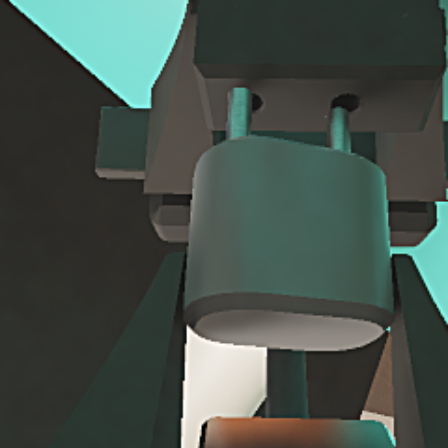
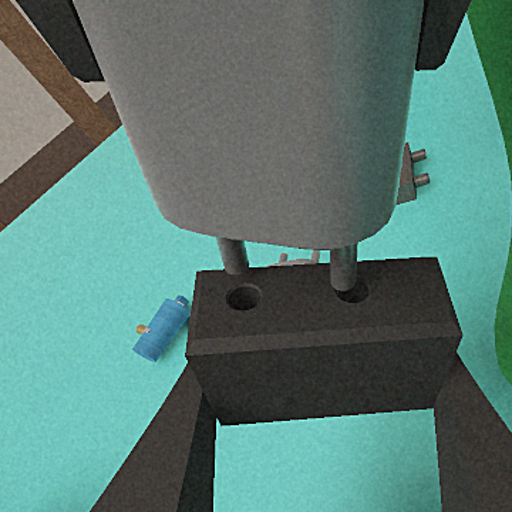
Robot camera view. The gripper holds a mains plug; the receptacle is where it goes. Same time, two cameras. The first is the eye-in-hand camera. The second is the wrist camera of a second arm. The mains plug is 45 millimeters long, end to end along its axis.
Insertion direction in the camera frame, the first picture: [0.00, -0.93, 0.37]
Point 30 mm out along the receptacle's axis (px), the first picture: x=297, y=244
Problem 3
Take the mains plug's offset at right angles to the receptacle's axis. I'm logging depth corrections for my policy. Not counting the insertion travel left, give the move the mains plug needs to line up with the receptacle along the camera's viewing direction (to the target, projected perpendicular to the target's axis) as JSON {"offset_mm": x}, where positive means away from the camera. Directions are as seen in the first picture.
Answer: {"offset_mm": 3}
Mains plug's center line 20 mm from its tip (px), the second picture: x=276, y=170
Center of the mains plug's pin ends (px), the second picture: x=289, y=275
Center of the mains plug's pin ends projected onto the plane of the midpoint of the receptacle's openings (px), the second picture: x=290, y=282
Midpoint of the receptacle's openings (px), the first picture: x=297, y=104
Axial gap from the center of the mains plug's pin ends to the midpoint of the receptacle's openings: 2 mm
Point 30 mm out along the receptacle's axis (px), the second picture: x=281, y=117
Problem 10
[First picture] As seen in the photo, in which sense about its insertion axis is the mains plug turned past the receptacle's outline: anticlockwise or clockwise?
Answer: clockwise
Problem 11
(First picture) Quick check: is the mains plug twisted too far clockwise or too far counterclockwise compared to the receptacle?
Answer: clockwise
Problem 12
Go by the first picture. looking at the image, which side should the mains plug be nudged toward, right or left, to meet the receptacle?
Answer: right
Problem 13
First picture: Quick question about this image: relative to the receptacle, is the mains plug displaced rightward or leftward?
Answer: It's displaced leftward.
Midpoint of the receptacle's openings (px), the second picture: x=298, y=293
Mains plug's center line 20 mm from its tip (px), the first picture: x=289, y=196
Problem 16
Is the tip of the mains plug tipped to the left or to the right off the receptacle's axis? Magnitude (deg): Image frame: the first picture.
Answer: 0.0°
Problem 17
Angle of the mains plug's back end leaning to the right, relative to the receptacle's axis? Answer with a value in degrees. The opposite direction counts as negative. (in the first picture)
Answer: 0.0
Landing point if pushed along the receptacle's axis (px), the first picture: x=290, y=95
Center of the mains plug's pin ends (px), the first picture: x=290, y=103
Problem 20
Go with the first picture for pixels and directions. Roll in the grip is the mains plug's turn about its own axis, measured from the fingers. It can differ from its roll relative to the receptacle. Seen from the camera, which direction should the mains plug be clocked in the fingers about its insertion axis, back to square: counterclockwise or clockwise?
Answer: counterclockwise
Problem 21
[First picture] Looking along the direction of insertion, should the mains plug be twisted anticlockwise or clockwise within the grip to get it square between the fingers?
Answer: anticlockwise
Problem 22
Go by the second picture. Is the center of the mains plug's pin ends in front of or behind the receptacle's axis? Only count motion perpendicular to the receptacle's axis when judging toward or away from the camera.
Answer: Behind
